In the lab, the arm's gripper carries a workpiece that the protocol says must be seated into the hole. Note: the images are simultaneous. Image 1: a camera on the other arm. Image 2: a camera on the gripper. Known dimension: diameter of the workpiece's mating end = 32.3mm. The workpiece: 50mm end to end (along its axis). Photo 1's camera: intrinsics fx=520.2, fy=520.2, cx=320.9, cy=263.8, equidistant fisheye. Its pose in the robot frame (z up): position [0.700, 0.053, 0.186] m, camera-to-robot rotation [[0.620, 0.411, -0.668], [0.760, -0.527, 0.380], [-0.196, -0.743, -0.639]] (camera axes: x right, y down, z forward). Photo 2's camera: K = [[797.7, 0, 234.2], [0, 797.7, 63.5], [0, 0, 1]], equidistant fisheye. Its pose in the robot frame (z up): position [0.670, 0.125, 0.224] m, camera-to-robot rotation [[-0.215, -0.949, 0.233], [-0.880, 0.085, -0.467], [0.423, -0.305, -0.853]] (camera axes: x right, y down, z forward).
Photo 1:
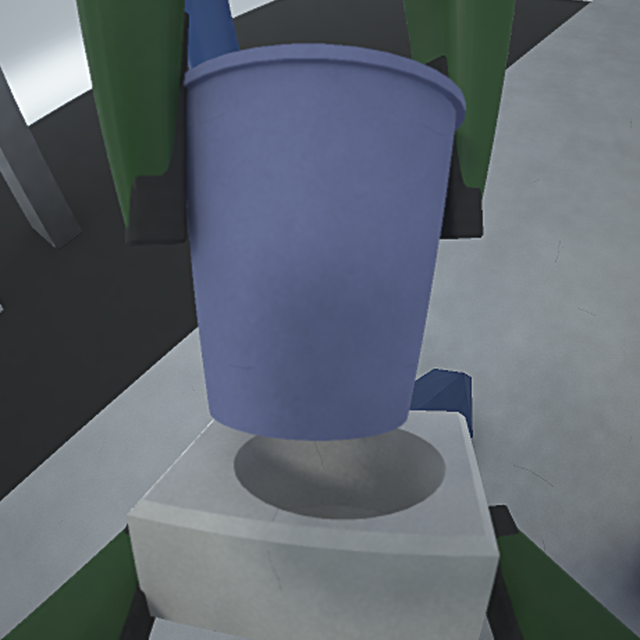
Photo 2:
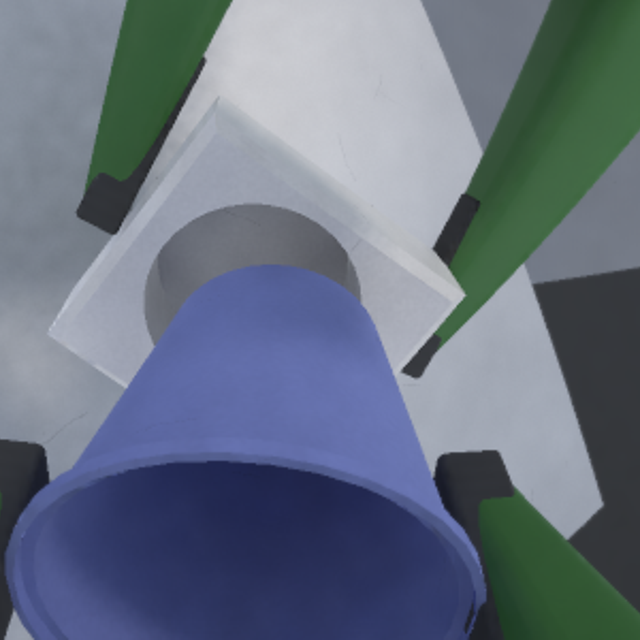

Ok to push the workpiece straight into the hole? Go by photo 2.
No. Tilt the workpiece's rear end 5.1 deg right and 7.1 deg towards the camera, pivoting on its tip. Shift the workpiece 3 mm left and 5 mm towards the camera. Then slide it straight in.
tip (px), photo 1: (308, 411)
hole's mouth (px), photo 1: (339, 460)
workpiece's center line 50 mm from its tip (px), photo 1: (318, 109)
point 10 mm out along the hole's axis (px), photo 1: (341, 405)
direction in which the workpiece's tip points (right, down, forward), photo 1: [-0.03, 1.00, -0.04]
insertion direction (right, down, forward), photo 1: [-0.02, 0.99, 0.12]
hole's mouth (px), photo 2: (252, 307)
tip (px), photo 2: (273, 357)
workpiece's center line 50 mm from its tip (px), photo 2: (240, 620)
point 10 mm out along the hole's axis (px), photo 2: (252, 334)
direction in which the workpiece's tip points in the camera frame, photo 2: [0.11, -0.22, 0.97]
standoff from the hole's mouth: 8 mm
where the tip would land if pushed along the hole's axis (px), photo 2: (272, 336)
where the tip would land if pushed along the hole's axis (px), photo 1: (308, 452)
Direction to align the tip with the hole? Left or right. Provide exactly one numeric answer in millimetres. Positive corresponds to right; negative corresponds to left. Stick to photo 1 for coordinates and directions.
5
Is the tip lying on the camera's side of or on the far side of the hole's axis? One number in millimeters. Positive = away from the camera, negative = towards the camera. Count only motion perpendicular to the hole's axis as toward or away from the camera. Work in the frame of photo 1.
3
